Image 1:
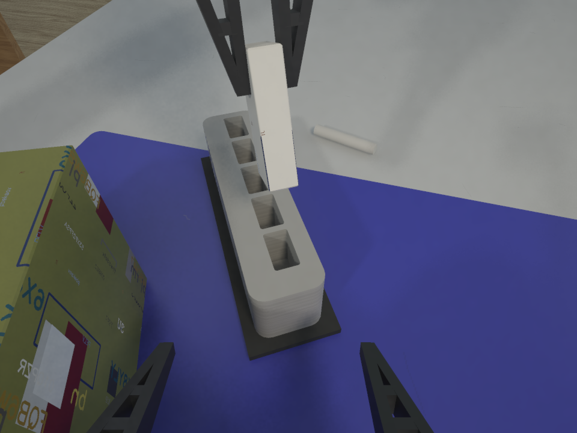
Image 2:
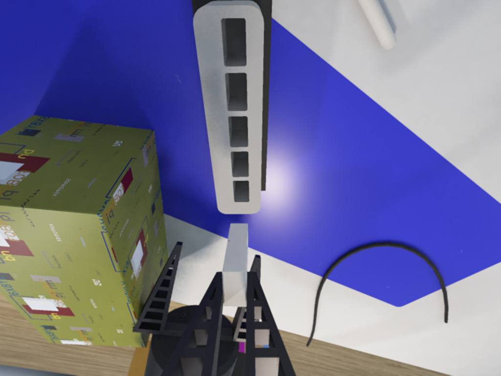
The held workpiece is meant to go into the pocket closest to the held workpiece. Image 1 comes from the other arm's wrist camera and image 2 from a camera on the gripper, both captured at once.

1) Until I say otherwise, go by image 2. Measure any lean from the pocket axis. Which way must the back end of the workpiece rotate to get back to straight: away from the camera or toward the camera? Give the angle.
Away from the camera, 21.0°
